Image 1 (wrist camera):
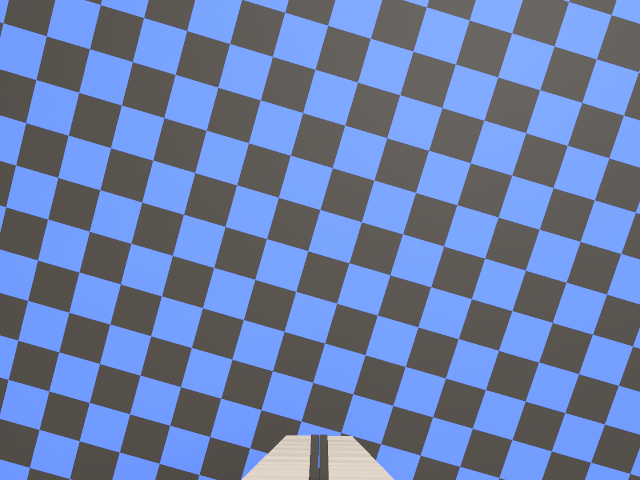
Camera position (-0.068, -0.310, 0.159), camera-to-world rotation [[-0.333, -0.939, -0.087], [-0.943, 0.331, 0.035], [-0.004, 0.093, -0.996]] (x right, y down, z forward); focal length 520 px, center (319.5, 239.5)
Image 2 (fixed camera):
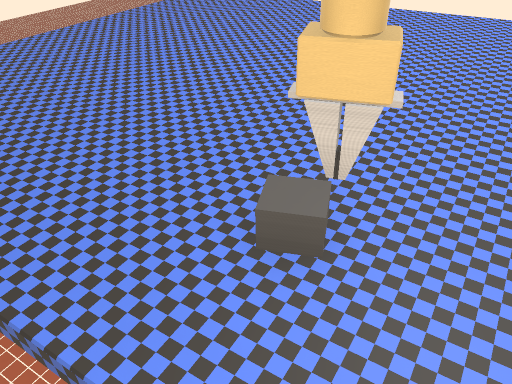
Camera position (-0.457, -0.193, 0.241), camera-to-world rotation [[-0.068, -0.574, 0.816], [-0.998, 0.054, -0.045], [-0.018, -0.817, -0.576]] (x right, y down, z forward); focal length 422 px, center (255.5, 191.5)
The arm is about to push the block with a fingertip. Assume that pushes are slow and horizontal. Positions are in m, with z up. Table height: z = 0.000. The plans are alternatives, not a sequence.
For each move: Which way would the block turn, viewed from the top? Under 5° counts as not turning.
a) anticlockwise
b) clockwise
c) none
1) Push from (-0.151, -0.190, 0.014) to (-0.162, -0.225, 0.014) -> b
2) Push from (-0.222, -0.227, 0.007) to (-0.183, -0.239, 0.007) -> c
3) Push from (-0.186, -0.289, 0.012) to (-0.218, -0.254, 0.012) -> b
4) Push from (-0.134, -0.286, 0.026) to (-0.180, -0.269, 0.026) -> b
